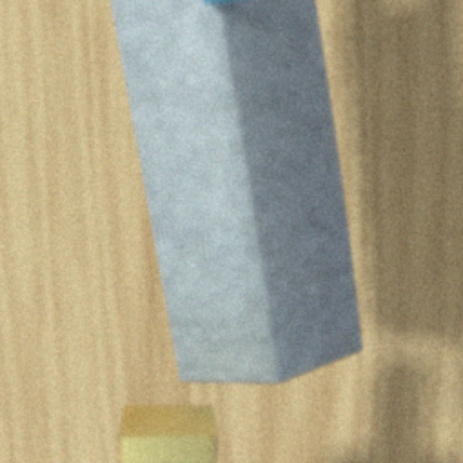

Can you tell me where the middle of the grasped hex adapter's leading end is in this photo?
(266, 352)
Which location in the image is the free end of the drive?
(168, 420)
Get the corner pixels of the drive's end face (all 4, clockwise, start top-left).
(122, 405), (213, 404), (218, 436), (118, 437)
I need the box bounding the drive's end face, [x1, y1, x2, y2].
[118, 404, 218, 437]
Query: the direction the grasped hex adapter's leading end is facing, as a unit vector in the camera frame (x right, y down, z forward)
[0.17, 0.91, 0.38]
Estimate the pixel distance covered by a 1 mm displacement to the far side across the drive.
5.1
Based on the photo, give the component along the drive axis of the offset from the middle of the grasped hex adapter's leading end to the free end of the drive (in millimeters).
2.0
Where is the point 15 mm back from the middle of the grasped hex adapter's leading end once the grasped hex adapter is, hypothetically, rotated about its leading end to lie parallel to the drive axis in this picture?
(270, 152)
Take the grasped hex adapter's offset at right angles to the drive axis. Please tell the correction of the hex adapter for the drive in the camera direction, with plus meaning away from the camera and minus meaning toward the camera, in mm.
-9.8 mm
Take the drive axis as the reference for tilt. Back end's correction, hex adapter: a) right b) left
a
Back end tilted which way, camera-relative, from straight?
Toward the camera.
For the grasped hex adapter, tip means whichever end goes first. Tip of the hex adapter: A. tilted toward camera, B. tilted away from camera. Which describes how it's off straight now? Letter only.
B
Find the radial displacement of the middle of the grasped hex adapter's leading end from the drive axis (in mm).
11.9
